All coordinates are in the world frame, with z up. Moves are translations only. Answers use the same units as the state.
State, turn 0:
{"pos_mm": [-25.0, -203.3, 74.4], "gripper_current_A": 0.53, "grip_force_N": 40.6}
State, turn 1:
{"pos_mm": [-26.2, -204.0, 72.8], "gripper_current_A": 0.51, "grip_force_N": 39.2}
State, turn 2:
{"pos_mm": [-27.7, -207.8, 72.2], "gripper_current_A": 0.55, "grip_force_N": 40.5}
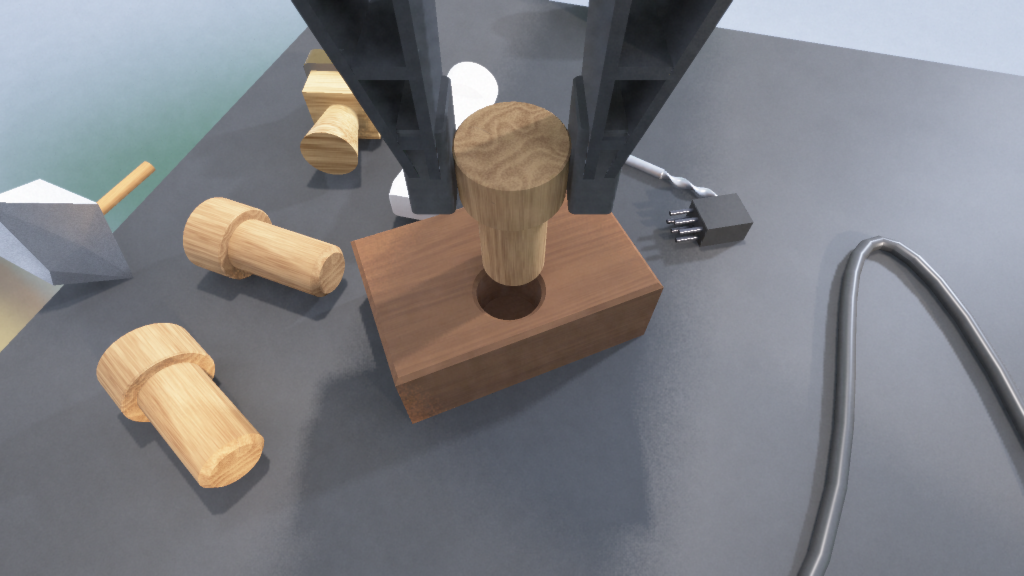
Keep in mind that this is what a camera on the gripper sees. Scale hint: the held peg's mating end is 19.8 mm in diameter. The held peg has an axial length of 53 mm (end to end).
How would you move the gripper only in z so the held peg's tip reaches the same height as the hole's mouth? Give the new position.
[-27.7, -207.8, 70.2]
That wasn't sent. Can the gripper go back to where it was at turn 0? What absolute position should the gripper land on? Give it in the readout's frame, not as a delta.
[-25.0, -203.3, 74.4]
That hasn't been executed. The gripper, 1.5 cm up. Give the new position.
[-27.7, -207.8, 87.2]
